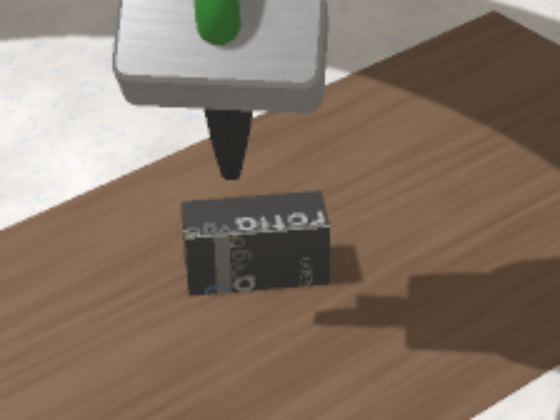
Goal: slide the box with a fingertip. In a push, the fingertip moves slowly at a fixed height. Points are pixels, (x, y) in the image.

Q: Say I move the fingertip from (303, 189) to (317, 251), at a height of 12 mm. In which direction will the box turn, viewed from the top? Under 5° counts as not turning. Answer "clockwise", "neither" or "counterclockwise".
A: clockwise
